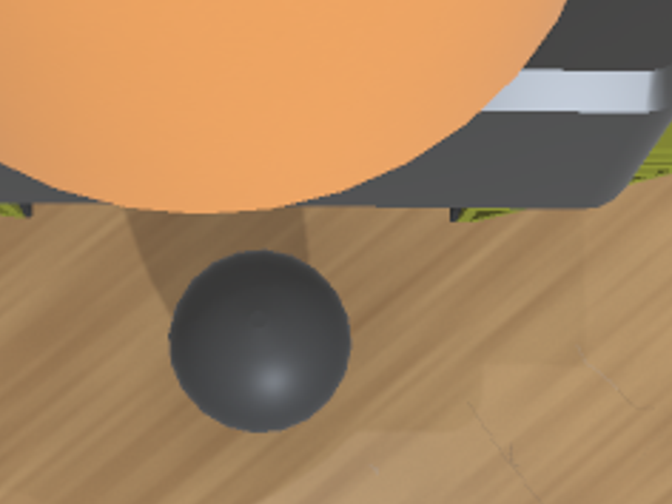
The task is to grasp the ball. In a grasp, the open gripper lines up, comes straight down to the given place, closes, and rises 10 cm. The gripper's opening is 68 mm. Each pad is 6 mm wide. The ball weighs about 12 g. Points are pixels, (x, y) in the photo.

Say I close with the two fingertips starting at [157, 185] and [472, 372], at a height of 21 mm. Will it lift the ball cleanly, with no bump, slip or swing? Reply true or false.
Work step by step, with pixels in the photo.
Way in: clear.
The fingers overlap it by 8 mm from their tips.
They meet a corner or a slope.
That's too steep for friction to hold.
Answer: false
